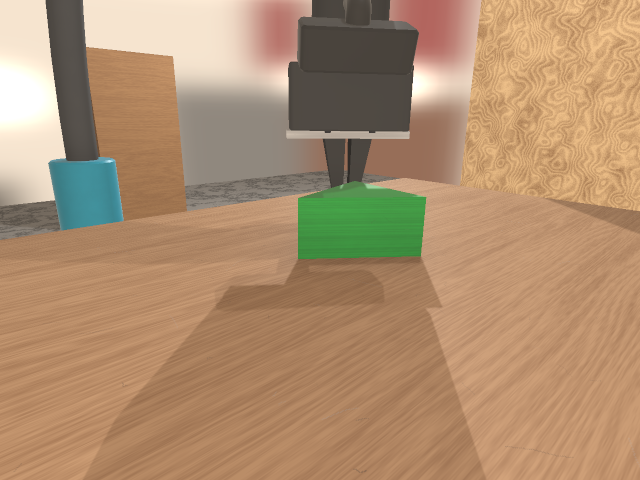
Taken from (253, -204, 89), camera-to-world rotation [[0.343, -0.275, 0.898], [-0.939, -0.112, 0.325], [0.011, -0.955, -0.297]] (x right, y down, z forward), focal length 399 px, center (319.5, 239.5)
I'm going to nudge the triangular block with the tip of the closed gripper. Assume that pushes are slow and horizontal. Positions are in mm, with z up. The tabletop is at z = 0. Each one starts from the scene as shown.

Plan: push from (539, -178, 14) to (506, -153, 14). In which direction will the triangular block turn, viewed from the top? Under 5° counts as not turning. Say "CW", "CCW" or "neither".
CW

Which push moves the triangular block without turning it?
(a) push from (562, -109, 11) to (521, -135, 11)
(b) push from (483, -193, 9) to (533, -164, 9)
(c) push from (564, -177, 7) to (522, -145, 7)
(c)

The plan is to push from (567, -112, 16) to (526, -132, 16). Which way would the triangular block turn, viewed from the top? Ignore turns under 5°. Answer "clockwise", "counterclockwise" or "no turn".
clockwise

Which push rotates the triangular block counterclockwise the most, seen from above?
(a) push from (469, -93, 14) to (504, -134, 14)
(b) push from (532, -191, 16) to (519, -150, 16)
(a)
